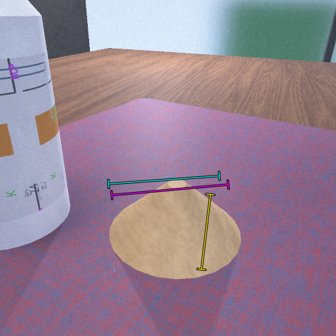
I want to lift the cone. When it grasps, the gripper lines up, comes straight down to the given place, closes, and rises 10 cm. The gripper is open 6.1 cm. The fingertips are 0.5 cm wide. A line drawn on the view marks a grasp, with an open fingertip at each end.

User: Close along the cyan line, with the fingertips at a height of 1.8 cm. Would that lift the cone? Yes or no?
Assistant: No
